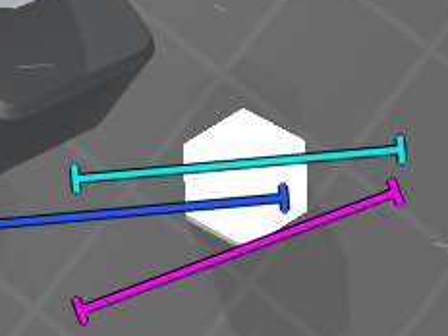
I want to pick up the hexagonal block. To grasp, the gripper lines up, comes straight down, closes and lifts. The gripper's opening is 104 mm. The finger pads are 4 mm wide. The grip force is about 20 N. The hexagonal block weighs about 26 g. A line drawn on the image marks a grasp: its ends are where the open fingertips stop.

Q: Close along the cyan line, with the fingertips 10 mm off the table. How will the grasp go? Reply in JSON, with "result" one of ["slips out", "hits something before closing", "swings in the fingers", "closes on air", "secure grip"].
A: {"result": "secure grip"}
